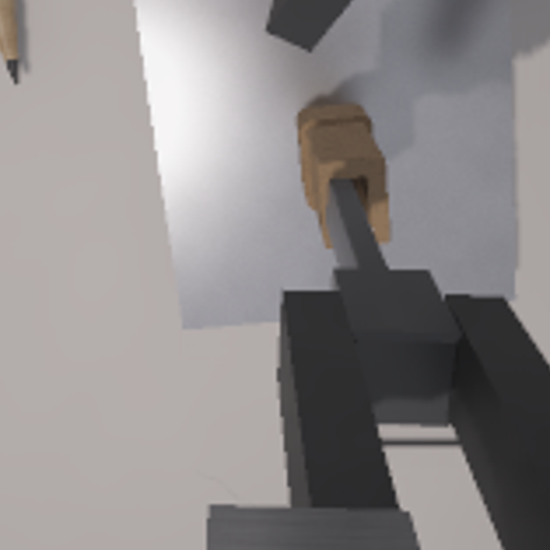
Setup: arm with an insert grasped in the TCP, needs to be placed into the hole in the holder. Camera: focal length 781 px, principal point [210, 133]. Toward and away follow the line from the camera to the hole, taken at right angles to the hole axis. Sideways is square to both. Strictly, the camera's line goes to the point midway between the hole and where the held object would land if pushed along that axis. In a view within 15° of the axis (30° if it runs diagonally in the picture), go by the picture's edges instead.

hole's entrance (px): [354, 204]
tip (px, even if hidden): [338, 201]
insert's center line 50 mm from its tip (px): [376, 309]
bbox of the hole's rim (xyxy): [339, 177, 370, 230]
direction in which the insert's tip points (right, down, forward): [0.02, -0.31, 0.95]
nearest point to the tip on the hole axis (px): [355, 206]
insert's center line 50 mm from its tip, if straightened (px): [371, 300]
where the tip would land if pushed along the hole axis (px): [337, 199]
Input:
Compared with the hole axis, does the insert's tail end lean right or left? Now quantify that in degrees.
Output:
0°
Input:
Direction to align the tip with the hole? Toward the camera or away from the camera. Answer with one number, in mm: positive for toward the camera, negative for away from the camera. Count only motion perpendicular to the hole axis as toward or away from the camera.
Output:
-2.7
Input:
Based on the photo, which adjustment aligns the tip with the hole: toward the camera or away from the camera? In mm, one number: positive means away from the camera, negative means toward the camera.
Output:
2.7
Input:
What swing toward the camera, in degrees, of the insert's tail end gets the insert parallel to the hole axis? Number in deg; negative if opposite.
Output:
2
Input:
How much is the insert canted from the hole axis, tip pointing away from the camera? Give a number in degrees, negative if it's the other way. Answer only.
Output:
-2
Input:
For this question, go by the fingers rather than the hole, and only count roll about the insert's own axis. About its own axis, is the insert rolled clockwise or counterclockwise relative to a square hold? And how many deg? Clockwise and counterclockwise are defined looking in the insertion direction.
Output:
0°
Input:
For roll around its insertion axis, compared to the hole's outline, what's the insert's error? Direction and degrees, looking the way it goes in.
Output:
Clockwise 8°
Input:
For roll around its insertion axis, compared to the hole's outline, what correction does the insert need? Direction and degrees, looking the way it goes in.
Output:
Counterclockwise 8°
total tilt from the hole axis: 2°
